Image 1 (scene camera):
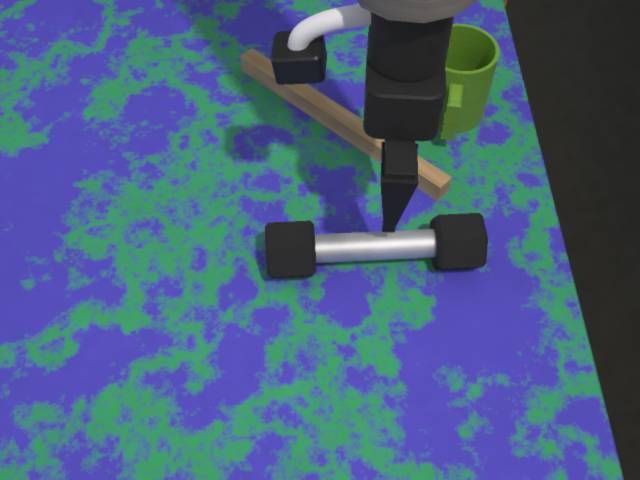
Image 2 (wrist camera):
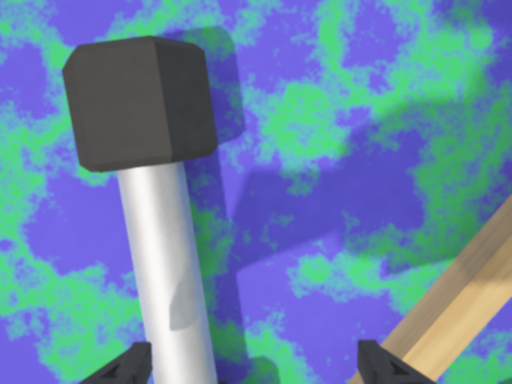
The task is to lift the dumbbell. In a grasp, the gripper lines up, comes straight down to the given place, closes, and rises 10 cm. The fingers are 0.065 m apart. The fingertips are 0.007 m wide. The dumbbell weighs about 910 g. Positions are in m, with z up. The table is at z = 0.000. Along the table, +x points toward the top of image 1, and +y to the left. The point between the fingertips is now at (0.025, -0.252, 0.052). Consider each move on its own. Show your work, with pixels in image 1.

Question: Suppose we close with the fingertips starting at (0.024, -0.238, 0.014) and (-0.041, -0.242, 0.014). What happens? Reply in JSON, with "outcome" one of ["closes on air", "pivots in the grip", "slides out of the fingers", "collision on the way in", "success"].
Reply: Open fingertips: (368, 222) and (377, 285)
Their height above the table: 0.014 m
Way in: clear.
The fingers overlap it by 0.020 m from their tips.
Width at the pads: 0.023 m
Once gripped, the pads press on it head-on.
Weight: about 910 g
Center of mass: (374, 245), 0.001 m horizontally from the middle of where it's gripped
The pads can hold that.
Answer: {"outcome": "success"}

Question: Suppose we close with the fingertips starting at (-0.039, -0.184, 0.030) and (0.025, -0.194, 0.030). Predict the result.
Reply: Open fingertips: (305, 274) and (318, 210)
Their height above the table: 0.030 m
Way in: clear.
The fingers overlap it by 0.015 m from their tips.
They meet a corner or a slope.
That's too steep for friction to hold.
Answer: It slips out of the fingers as they lift.

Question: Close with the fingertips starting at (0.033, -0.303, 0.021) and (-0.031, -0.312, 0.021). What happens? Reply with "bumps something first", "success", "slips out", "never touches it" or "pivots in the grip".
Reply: Open fingertips: (443, 209) and (462, 271)
Their height above the table: 0.021 m
Way in: clear.
The fingers overlap it by 0.024 m from their tips.
Width at the pads: 0.051 m
Once gripped, the pads press on it head-on.
Weight: about 910 g
Center of mass: (374, 245), 0.068 m horizontally from the middle of where it's gripped
That's more twist than the pads can resist.
Answer: pivots in the grip
